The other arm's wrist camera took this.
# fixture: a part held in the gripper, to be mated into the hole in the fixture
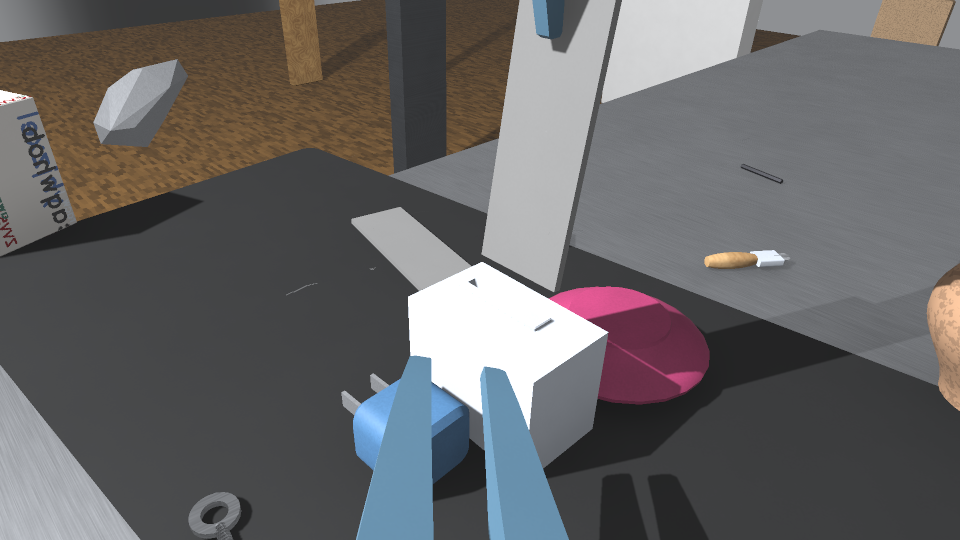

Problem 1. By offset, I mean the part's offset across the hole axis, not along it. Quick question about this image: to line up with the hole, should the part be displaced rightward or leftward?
It should be displaced leftward.
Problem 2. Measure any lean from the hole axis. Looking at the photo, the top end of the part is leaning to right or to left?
right
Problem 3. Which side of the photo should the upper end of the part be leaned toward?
The left.
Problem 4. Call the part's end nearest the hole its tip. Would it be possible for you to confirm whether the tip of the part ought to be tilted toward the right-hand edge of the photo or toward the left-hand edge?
It ought to be tilted toward the right-hand edge.
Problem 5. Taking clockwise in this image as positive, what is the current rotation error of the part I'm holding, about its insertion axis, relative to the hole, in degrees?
-2°
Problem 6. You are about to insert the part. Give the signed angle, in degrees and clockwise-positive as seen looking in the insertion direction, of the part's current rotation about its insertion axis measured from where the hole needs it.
-2°
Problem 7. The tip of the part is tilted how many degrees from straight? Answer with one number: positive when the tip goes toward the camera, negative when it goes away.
+7°
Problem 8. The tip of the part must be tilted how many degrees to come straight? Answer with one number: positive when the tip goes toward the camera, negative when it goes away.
-7°
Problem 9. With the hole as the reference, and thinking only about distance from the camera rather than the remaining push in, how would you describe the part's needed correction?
Further from the camera
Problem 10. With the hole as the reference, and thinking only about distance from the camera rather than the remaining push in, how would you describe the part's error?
Closer to the camera than the target
